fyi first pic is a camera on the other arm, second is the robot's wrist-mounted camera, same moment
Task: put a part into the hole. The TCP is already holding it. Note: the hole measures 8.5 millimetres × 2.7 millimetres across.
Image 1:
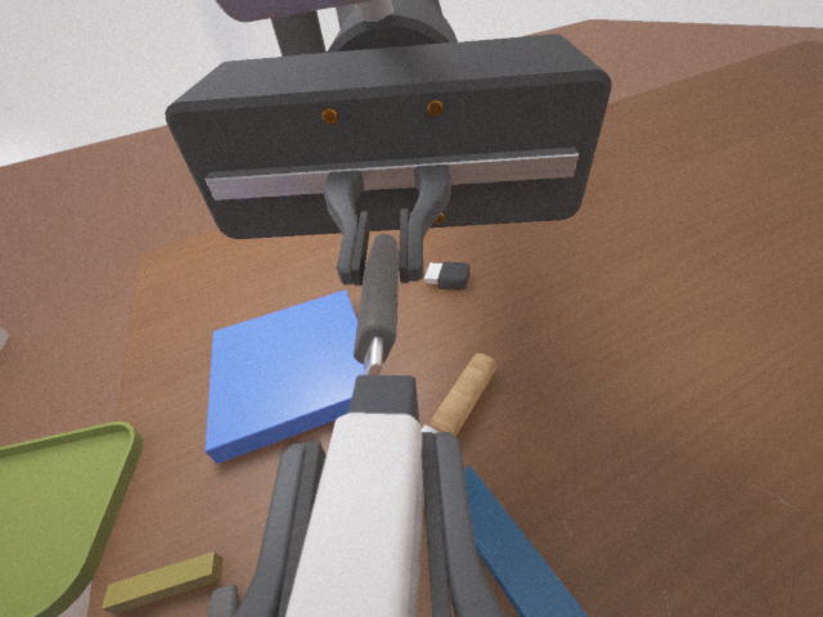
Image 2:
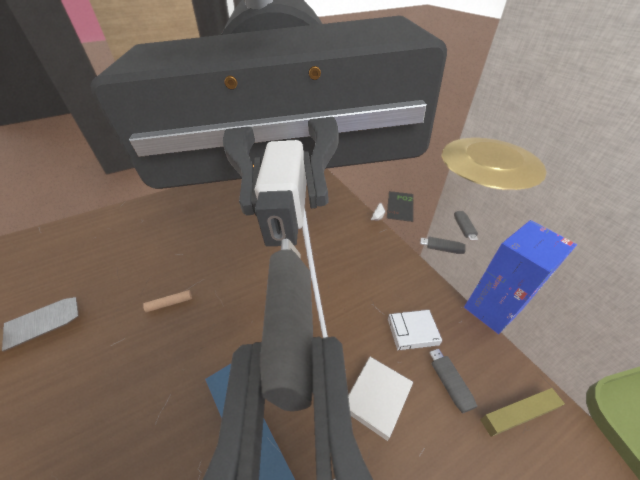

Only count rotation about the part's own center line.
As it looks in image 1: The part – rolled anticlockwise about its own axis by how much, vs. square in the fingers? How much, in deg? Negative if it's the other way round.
-23
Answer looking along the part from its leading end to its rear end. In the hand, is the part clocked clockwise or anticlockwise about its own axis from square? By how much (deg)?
23 degrees clockwise
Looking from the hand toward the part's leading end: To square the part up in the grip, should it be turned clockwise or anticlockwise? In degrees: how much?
23 degrees clockwise
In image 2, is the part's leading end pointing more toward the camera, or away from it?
away
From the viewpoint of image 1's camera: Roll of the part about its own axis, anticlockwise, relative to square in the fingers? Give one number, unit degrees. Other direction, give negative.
-23
